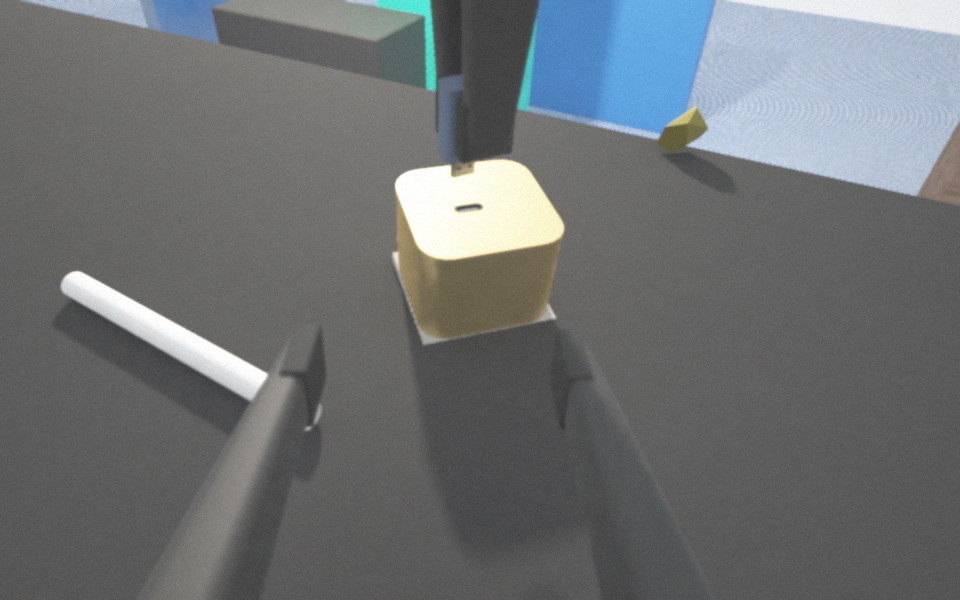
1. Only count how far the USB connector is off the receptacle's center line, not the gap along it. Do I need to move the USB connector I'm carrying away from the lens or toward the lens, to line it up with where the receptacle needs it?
I need to move it away from the lens.

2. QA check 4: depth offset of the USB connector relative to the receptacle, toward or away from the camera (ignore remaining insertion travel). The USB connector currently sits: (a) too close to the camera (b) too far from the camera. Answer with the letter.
a

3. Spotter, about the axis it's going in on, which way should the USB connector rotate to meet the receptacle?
Clockwise

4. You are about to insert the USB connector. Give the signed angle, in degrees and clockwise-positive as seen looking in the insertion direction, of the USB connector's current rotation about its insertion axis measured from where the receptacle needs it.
-8°

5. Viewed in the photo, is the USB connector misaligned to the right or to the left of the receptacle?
Left

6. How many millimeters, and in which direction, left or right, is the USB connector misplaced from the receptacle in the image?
3 mm, left
